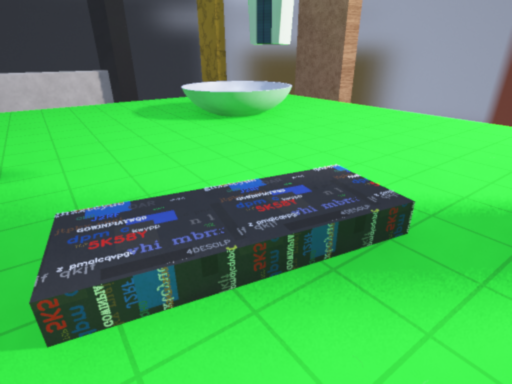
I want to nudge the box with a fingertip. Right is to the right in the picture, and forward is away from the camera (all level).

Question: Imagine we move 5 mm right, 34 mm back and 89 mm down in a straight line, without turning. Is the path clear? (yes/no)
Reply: no
